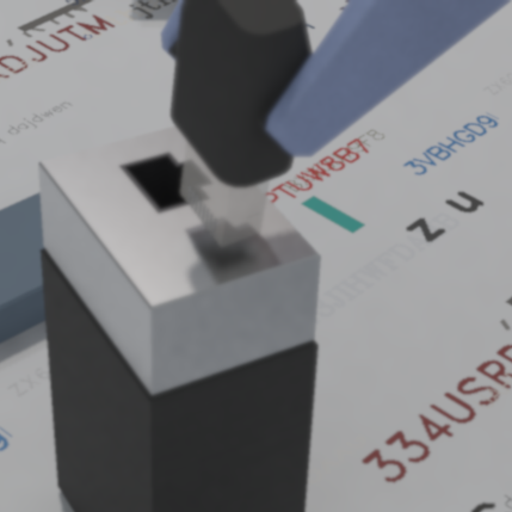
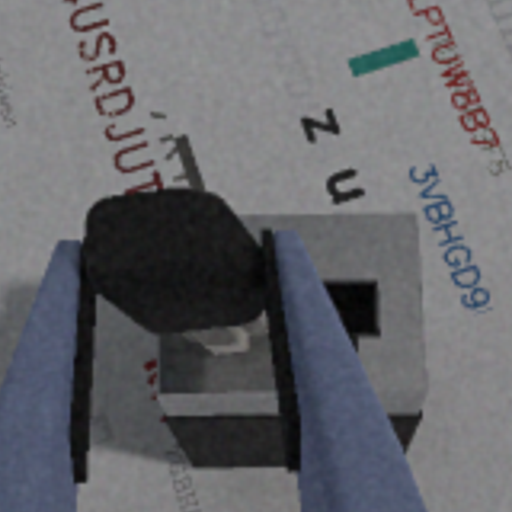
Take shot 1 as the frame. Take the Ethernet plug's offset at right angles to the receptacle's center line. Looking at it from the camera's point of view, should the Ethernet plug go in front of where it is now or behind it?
behind

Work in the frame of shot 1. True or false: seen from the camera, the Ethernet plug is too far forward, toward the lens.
True

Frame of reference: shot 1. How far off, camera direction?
12.4 mm too close to the camera.

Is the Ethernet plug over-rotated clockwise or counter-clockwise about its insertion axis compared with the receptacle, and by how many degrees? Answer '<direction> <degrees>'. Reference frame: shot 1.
counter-clockwise 3

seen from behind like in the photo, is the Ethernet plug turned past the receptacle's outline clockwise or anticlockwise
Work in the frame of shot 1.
anticlockwise

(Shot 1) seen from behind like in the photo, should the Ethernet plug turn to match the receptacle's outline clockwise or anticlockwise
clockwise

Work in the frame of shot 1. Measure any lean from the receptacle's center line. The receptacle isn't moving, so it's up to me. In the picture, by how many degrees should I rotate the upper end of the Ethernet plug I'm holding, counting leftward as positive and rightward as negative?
5°

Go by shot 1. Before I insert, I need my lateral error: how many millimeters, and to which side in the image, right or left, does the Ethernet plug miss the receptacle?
8.3 mm, right

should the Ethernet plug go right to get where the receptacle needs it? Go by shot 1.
no

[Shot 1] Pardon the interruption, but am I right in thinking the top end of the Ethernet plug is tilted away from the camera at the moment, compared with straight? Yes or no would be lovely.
No
